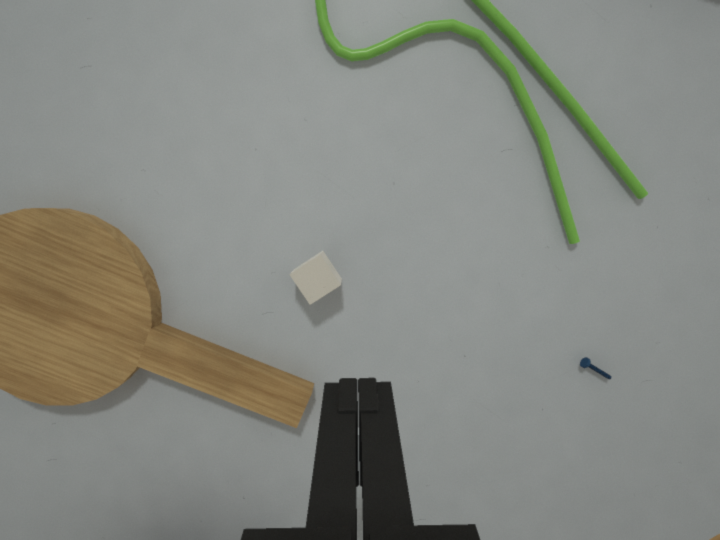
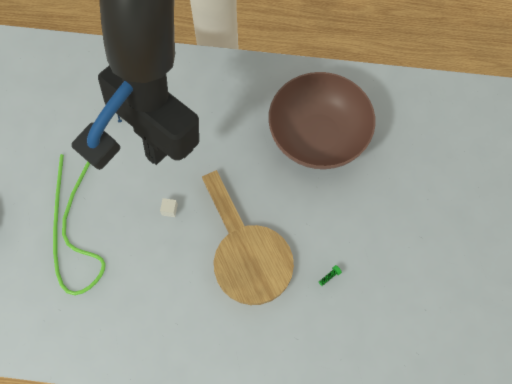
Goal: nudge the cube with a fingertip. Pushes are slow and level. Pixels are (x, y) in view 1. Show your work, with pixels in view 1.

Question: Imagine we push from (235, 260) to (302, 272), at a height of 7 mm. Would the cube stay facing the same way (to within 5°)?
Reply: Center of mass: (316, 276)
The line of the push goes through the center of mass.
That leaves almost no lever to turn it.
Answer: Yes.
